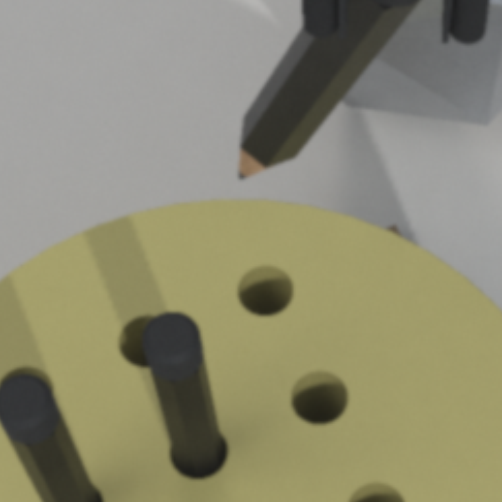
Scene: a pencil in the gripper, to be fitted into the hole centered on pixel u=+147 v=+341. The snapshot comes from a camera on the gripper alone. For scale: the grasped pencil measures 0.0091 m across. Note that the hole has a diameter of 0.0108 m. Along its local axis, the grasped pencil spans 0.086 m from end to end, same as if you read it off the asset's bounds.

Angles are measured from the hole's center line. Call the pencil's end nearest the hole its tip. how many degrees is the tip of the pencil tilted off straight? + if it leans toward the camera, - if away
-15°
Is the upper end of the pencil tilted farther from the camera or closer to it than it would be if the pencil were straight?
closer
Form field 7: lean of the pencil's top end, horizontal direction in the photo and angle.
Right, 13°
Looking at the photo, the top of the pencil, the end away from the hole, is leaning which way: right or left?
right
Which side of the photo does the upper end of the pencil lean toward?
The right.
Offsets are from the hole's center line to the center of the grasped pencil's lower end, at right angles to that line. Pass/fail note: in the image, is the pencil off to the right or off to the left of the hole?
Off to the right
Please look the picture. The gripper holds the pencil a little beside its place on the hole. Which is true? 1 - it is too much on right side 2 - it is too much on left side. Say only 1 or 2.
1
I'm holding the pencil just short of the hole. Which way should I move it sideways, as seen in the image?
Left.
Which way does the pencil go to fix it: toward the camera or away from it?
Away from the camera, 10 mm.
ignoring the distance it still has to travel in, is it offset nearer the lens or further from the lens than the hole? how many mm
nearer the lens, 10 mm
